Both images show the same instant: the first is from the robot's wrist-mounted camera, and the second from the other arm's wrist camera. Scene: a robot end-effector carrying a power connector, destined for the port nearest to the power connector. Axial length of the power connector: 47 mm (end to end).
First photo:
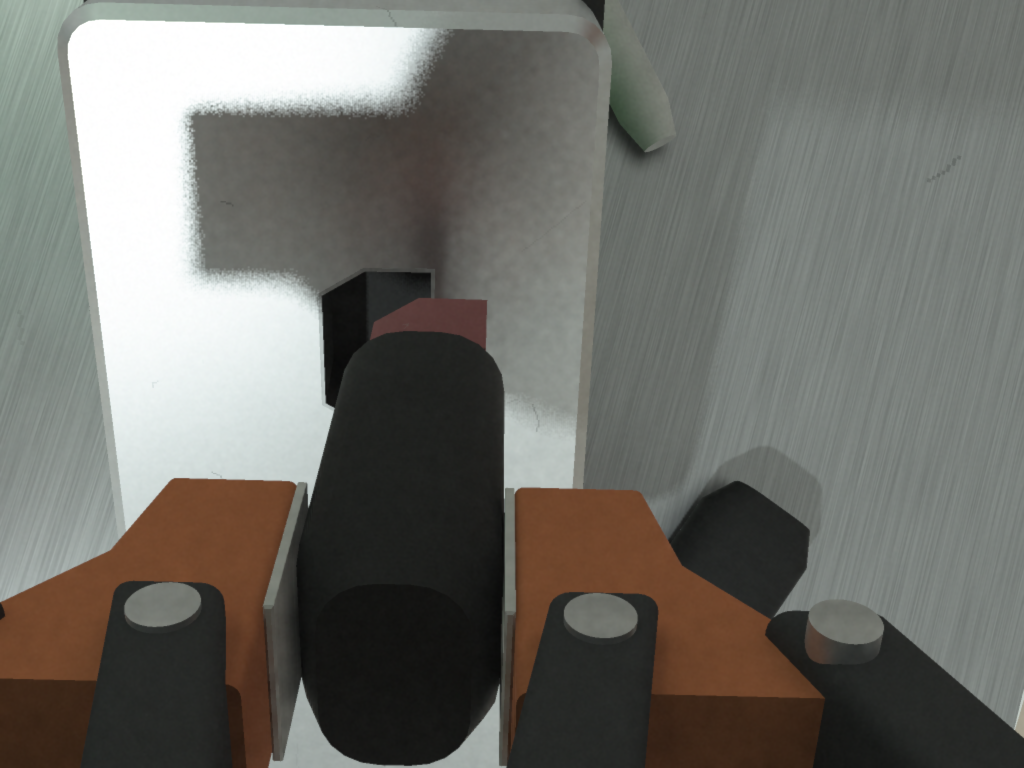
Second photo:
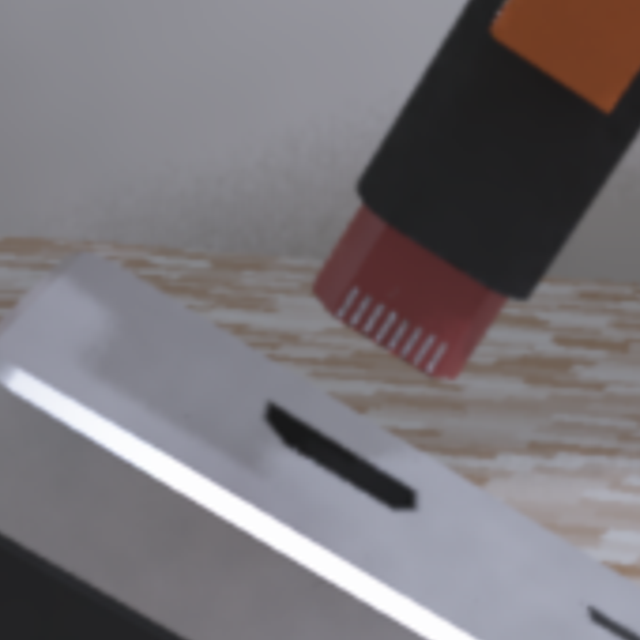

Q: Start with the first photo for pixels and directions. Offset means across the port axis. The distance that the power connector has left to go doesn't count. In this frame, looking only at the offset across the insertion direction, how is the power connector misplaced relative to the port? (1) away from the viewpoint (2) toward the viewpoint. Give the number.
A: 2
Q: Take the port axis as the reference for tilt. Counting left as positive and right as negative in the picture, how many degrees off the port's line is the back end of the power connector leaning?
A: 2.4°
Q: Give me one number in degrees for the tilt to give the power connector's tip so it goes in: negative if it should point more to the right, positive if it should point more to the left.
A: +2.4°
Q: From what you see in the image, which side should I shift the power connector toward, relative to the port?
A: The left
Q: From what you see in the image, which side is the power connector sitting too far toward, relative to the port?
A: The right
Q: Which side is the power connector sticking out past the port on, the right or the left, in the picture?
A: right
